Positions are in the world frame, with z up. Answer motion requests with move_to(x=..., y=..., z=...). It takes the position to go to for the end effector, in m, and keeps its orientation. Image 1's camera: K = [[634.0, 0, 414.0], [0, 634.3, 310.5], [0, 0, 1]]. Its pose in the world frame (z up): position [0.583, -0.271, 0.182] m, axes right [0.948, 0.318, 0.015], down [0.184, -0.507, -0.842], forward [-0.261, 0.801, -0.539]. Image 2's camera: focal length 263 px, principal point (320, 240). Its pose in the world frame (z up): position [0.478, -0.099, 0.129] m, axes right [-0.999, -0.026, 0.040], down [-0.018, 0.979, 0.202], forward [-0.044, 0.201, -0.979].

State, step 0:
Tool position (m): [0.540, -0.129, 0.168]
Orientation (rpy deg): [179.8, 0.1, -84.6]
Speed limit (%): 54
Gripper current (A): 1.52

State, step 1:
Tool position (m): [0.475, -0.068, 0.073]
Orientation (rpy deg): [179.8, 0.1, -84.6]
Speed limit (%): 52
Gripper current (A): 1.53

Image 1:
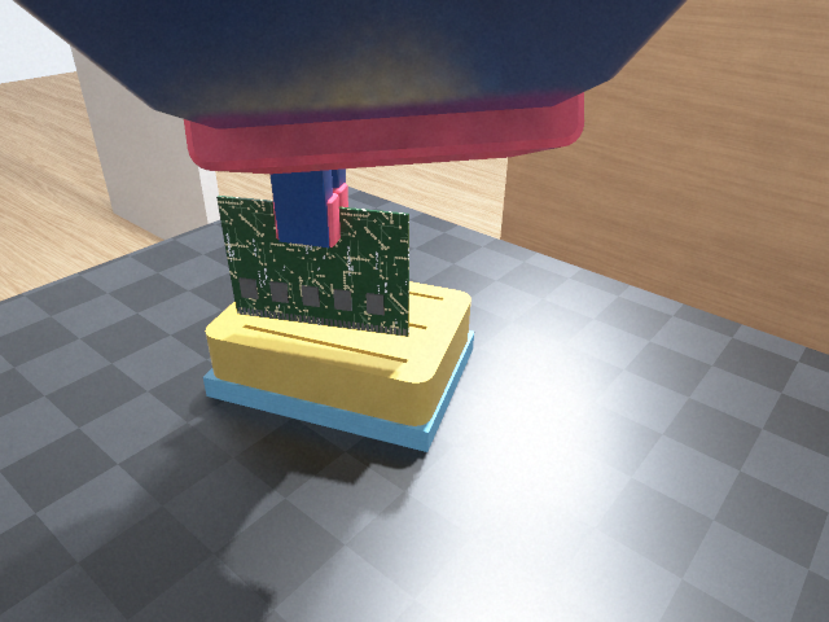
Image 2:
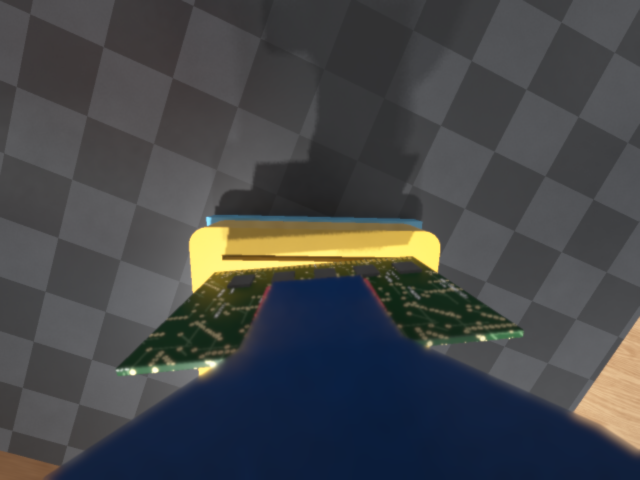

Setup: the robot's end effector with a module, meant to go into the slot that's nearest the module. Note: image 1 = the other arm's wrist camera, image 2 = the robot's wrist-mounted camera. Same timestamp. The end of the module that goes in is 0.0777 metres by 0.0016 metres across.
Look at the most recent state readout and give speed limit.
52%
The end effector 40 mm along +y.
move_to(x=0.475, y=-0.028, z=0.073)
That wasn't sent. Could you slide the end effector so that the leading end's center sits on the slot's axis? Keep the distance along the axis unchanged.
move_to(x=0.475, y=-0.068, z=0.073)
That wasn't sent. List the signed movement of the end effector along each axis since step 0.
[-0.065, 0.061, -0.095]
